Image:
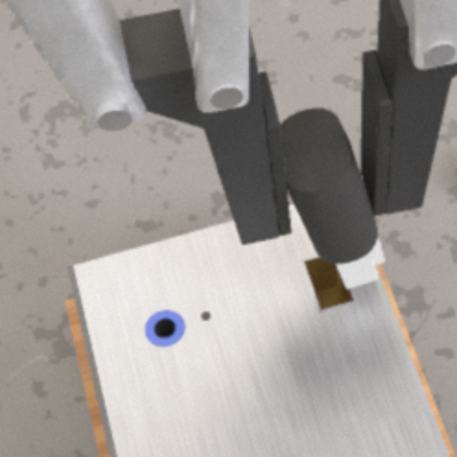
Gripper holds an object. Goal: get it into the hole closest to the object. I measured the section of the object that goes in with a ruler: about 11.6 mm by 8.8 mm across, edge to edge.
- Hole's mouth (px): (328, 280)
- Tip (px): (356, 259)
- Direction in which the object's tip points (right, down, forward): [0.20, 0.40, 0.90]
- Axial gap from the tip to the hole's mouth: 5.1 mm
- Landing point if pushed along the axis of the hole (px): (356, 272)
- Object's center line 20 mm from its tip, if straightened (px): (355, 206)
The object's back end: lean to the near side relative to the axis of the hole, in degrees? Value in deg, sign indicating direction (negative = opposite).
2
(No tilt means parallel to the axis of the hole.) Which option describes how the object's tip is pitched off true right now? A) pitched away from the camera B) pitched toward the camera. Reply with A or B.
A
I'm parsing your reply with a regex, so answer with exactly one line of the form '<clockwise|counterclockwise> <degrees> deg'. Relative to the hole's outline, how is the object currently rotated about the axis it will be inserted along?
clockwise 4 deg
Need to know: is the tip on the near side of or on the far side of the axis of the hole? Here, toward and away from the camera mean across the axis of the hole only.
Far side
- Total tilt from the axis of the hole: 10°
